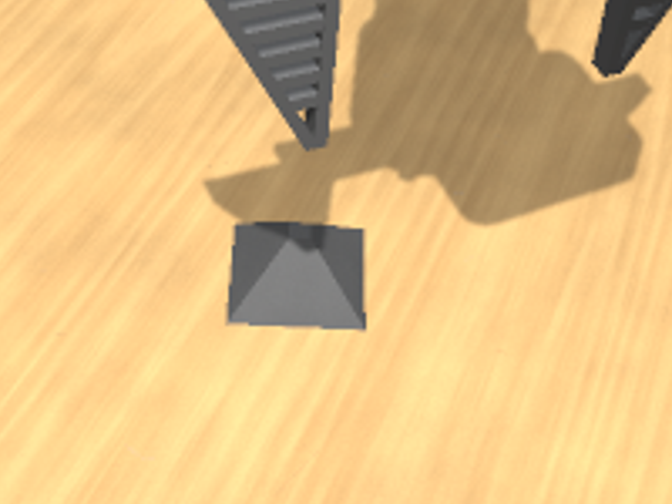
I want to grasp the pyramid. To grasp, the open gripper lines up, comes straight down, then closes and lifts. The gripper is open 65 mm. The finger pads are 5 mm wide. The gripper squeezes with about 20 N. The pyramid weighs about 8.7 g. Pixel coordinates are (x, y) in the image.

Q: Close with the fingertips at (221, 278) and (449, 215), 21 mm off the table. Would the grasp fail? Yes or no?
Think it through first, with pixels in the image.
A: Way in: clear.
Between the pads: nothing. They close 8 mm short of it.
Answer: Yes
